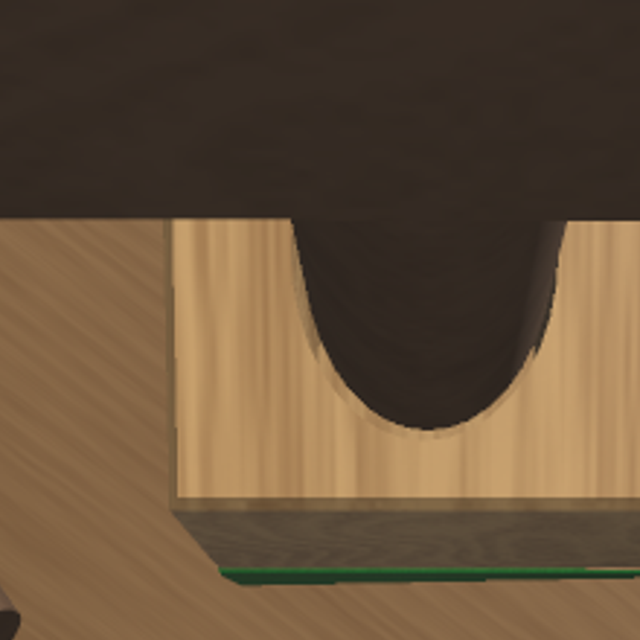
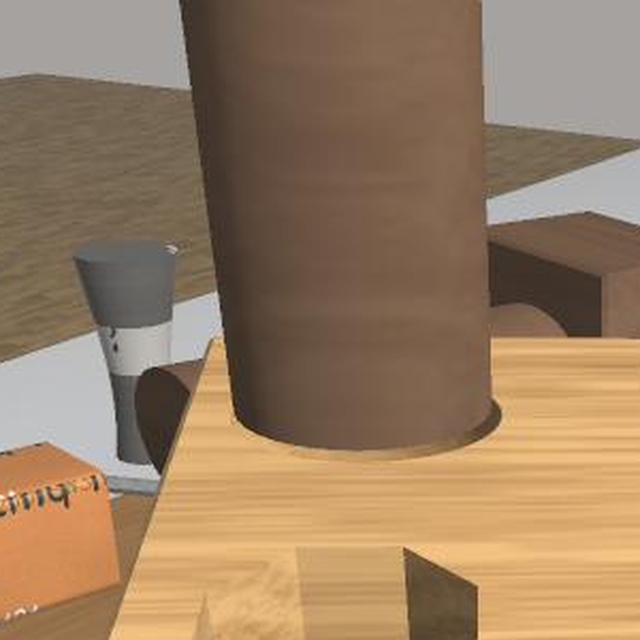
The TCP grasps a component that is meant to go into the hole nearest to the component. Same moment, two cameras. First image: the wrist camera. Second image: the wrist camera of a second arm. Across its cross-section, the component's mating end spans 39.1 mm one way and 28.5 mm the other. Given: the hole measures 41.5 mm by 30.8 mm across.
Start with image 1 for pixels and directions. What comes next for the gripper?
It's lined up and straight, so push it straight in.
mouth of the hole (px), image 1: (424, 252)
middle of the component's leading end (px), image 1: (427, 252)
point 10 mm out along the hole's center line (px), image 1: (424, 222)
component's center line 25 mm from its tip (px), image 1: (429, 167)
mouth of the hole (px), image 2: (367, 414)
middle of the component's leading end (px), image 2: (364, 406)
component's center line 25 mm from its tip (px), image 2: (352, 251)
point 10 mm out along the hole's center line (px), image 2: (363, 355)
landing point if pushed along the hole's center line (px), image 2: (365, 416)
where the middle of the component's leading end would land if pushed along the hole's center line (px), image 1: (427, 256)
